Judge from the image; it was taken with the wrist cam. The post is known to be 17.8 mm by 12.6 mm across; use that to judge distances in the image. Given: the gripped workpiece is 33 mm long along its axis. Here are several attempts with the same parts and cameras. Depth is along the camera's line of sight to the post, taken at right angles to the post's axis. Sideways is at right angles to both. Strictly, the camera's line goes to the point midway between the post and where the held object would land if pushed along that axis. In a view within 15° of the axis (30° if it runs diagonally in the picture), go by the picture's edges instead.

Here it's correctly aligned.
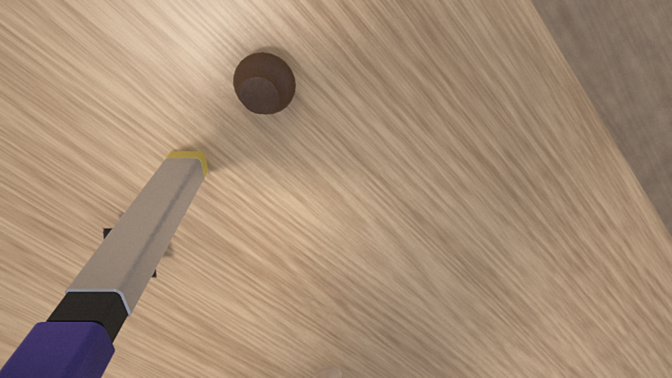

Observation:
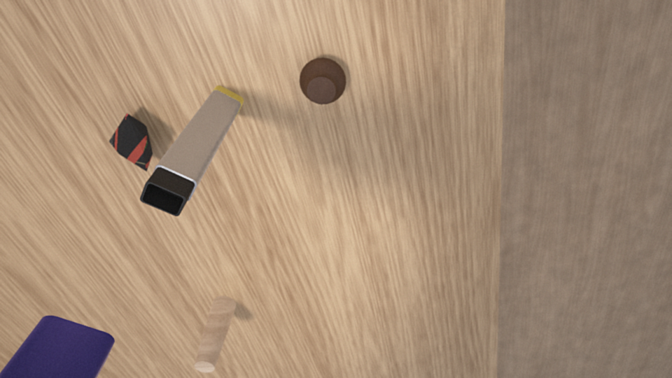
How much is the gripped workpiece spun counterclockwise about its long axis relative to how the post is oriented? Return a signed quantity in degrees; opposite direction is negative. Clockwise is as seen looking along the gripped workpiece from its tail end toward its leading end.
0
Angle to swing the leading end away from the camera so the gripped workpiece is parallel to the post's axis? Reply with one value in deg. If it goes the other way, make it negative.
-3

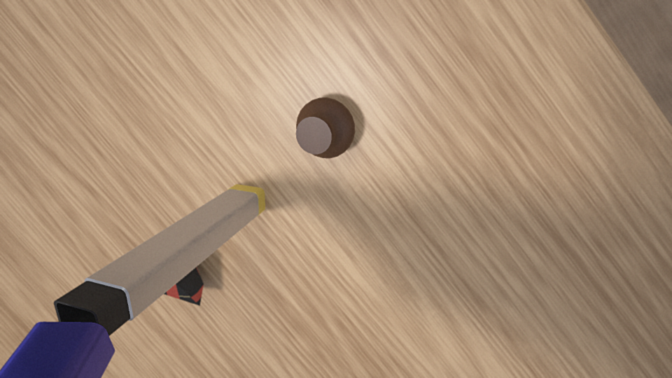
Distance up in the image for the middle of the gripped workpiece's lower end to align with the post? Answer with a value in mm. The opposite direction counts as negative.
3.9
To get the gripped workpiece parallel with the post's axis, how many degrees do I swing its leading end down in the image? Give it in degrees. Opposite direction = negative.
20
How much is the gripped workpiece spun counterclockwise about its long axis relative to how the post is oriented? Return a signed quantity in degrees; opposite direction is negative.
-1
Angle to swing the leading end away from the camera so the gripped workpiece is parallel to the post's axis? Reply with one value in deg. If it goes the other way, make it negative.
-6

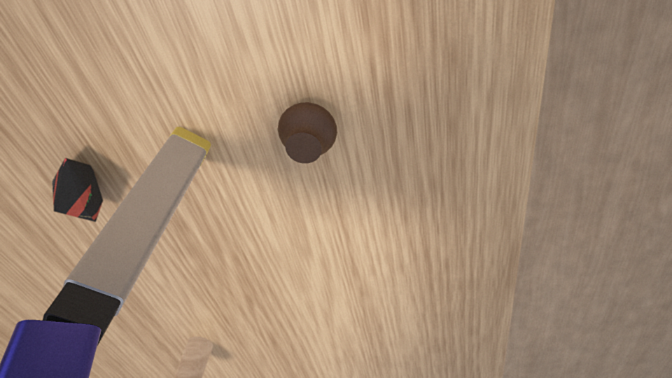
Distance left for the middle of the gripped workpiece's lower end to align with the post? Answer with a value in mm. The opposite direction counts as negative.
-2.6
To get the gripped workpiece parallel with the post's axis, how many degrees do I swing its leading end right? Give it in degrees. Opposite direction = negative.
14
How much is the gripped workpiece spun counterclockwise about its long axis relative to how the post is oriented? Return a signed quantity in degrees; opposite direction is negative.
2

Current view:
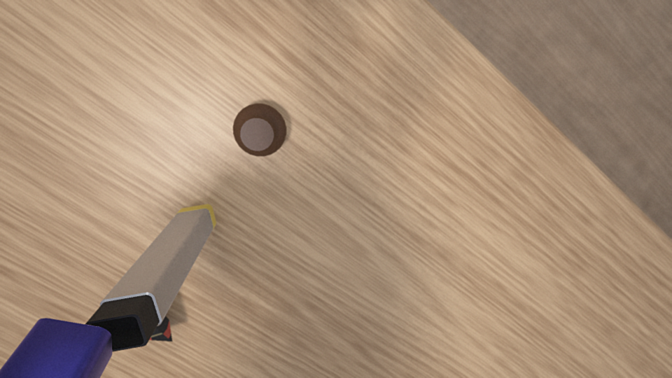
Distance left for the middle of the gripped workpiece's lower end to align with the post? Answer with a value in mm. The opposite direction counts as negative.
-9.1
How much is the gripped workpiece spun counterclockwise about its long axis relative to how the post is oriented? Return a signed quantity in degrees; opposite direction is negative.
-23
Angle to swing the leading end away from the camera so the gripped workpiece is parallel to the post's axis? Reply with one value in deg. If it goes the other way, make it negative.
16

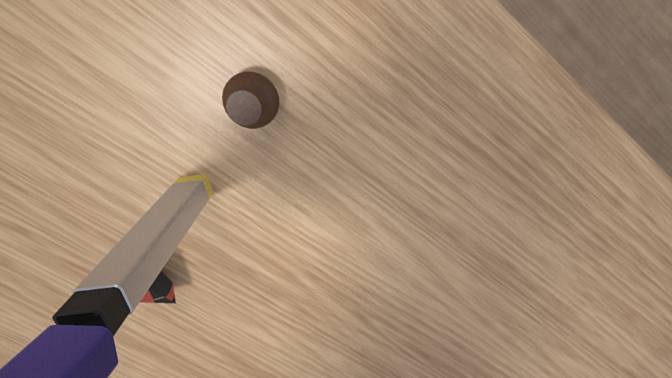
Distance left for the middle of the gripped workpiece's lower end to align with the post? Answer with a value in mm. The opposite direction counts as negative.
3.7
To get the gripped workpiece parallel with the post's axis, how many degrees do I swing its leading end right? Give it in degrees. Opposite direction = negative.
-6
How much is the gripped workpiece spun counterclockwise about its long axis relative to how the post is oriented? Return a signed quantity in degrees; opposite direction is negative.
-9
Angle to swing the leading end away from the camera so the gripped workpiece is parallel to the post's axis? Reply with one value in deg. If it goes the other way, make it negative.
-5

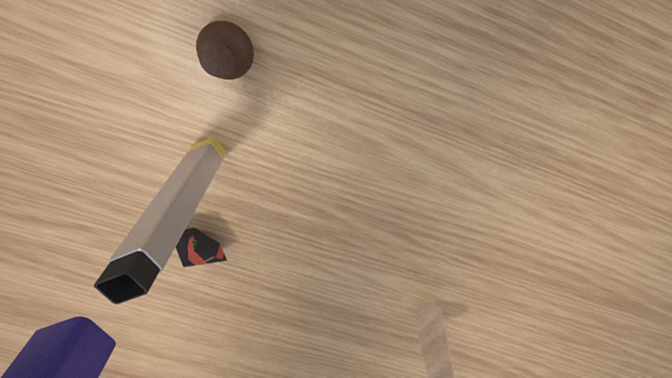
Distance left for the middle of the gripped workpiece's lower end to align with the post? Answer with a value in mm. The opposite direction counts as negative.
-3.4
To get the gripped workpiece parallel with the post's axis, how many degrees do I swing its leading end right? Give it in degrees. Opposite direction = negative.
1
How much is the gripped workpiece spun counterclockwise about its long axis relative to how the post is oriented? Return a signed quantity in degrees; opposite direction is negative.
-2
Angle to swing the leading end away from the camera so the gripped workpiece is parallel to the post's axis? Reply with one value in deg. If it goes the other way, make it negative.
-2

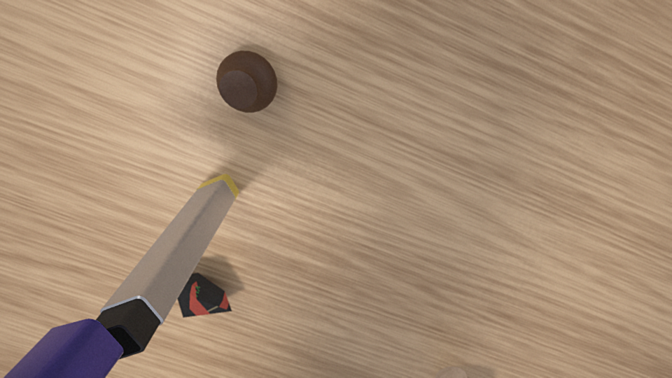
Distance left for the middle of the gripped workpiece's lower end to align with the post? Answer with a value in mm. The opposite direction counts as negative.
-6.9
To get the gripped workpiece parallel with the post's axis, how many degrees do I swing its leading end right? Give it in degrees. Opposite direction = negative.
-3
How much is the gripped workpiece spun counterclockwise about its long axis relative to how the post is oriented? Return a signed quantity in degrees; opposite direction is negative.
-1
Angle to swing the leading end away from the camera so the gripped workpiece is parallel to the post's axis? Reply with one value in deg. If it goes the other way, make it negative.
5
